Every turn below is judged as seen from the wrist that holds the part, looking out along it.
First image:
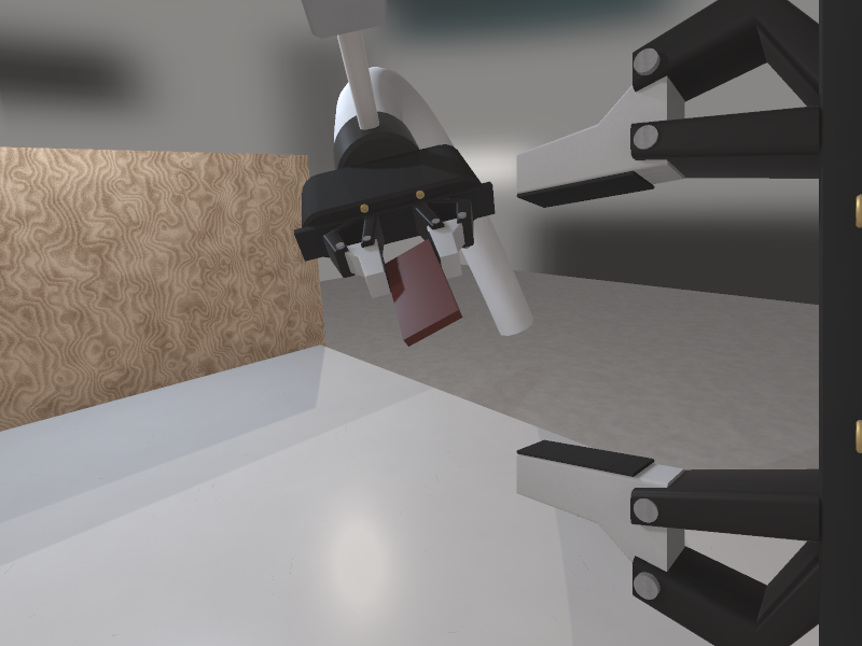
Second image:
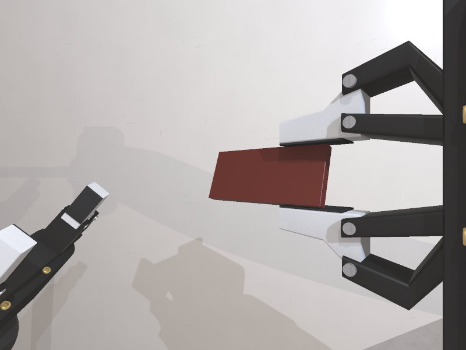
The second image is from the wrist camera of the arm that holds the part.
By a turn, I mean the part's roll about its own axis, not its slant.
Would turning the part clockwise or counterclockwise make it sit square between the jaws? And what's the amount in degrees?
18 deg counterclockwise
